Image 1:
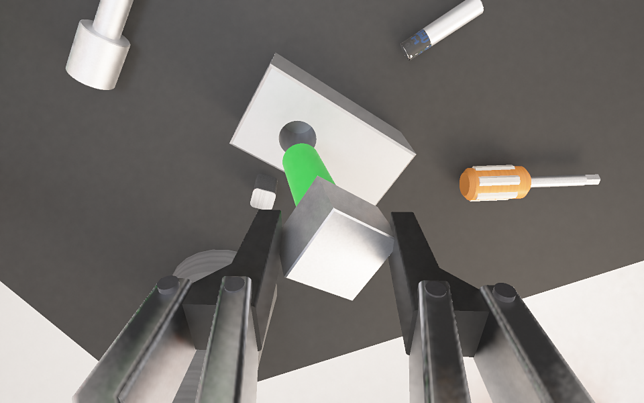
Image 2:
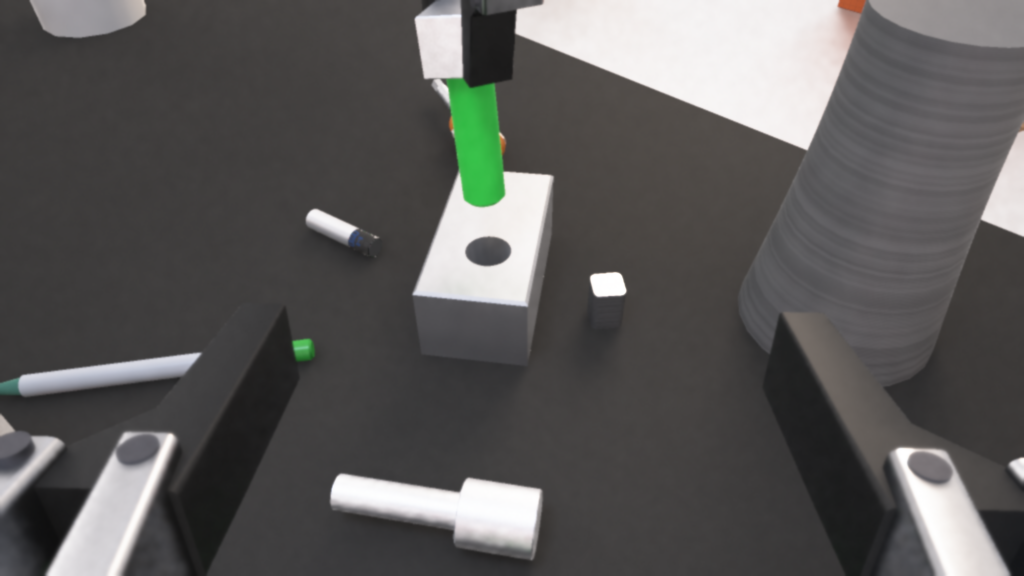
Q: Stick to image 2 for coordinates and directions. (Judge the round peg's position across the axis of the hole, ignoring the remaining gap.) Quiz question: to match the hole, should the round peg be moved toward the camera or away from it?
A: Toward it
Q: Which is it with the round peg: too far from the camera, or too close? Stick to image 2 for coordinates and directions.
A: Too far from the camera, 1.4 mm.
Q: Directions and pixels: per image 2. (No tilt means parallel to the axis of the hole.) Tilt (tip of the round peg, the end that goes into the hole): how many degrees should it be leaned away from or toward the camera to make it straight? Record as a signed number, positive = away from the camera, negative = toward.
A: 9°
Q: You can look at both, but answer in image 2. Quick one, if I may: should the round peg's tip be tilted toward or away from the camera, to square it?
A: Away
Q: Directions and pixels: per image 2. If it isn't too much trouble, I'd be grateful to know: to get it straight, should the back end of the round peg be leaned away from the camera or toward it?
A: Toward
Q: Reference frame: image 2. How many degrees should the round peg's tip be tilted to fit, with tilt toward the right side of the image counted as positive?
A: -4°
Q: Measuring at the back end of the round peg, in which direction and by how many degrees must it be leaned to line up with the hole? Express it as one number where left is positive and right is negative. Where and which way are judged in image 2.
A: -4°
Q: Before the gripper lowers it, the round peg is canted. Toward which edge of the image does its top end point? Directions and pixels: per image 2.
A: Left
